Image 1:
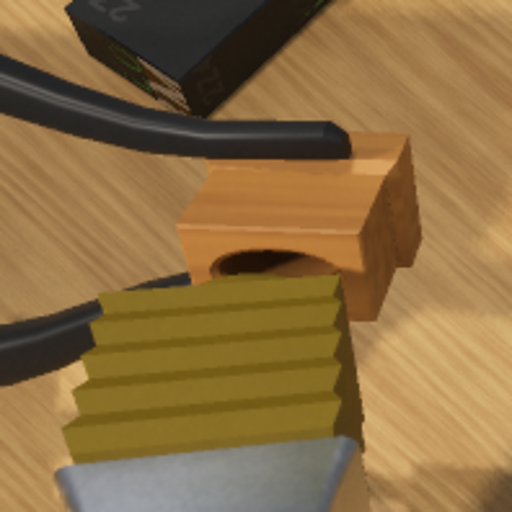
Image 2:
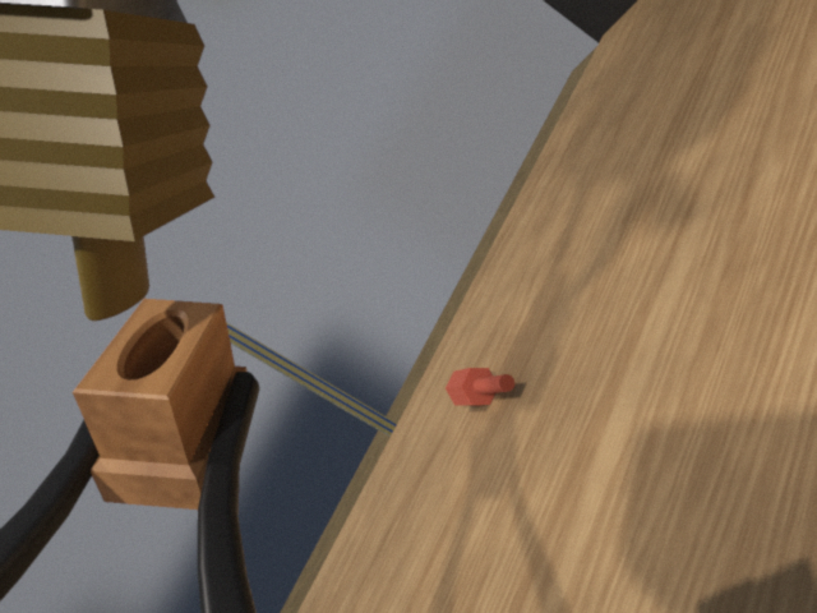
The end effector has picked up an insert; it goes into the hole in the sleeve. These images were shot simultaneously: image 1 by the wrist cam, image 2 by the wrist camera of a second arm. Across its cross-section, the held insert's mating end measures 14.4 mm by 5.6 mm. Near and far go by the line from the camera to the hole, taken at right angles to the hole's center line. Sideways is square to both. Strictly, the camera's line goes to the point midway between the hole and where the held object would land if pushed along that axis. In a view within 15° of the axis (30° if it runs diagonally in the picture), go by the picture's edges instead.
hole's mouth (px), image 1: [278, 276]
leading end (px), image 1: [247, 292]
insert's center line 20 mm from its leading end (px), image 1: [237, 395]
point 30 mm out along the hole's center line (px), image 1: [199, 427]
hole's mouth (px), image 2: [154, 342]
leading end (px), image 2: [119, 302]
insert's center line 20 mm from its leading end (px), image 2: [100, 165]
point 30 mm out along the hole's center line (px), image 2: [100, 161]
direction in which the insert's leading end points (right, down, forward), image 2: [-0.06, 0.92, 0.38]
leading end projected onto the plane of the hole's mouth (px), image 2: [133, 344]
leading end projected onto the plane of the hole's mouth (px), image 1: [267, 256]
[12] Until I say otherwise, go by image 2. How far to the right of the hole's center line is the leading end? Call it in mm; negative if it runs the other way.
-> -3
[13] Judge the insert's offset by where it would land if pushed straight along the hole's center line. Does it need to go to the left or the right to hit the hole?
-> right
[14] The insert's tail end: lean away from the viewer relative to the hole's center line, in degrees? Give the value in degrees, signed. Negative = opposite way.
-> 11
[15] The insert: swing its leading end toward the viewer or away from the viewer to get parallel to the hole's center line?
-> away
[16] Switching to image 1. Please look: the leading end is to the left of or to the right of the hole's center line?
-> left
